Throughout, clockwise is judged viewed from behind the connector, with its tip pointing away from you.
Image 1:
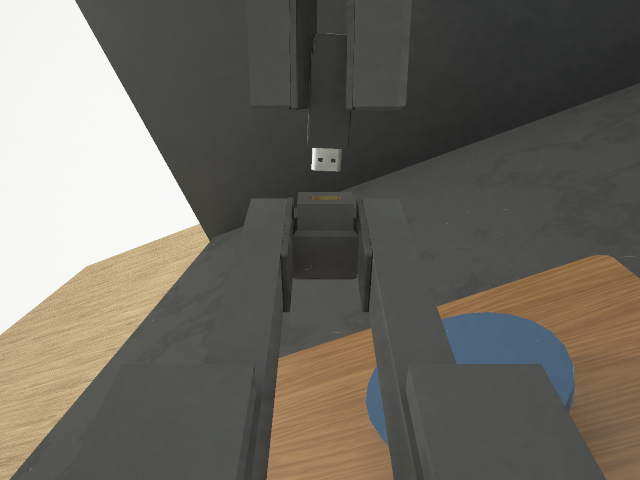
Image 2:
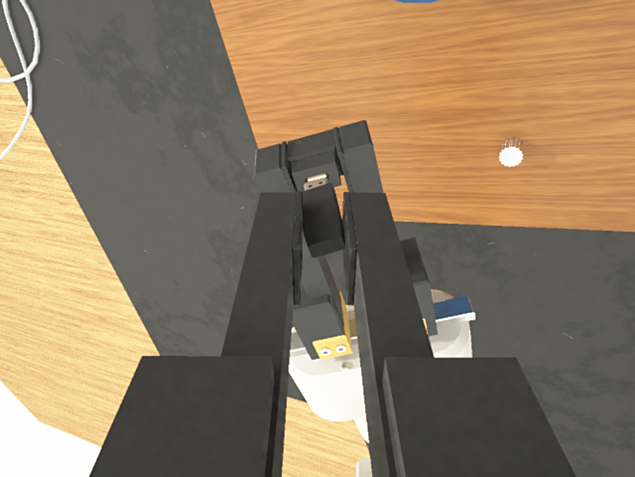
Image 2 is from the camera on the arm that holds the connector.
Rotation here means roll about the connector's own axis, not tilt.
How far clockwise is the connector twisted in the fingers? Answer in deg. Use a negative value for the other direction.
-17
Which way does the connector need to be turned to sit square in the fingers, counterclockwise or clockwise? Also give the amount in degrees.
Clockwise, 17°
